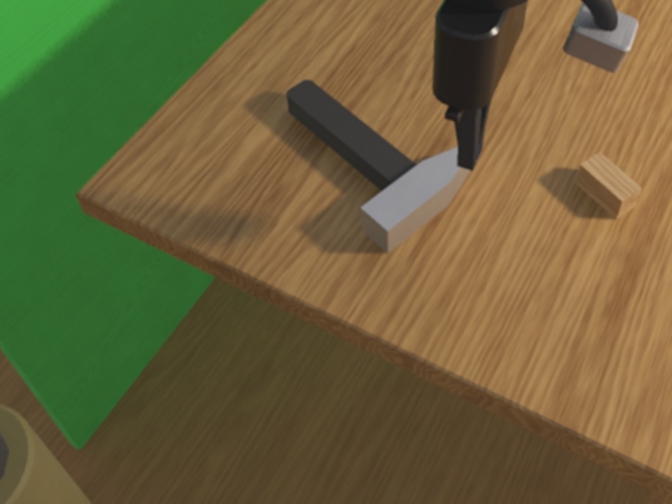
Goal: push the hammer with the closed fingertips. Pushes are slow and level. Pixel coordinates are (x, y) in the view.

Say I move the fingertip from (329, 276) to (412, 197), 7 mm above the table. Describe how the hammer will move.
It slides along with almost no turn.
